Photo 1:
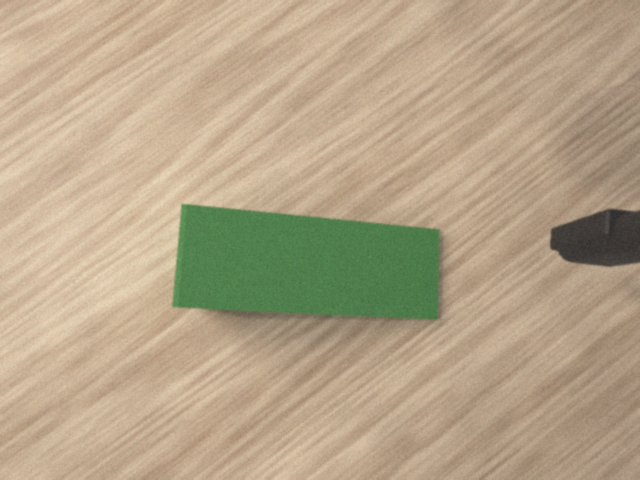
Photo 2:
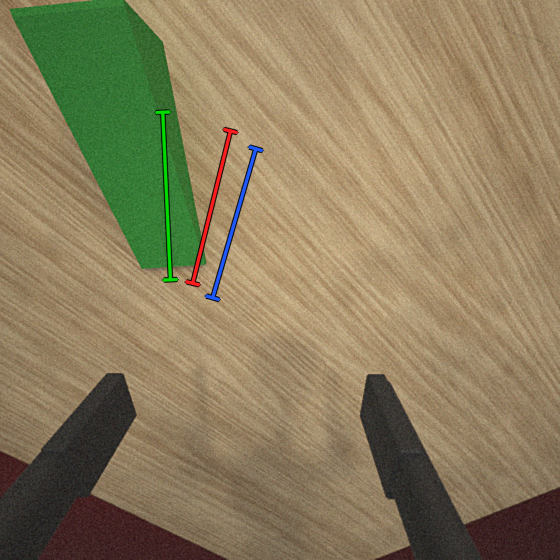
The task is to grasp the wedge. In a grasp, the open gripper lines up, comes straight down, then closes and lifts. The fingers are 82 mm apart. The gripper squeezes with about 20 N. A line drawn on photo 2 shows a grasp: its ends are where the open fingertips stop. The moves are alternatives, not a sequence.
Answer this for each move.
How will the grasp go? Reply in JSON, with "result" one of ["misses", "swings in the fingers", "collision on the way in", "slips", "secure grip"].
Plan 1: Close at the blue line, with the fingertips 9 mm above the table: {"result": "misses"}
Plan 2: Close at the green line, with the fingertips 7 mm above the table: {"result": "collision on the way in"}
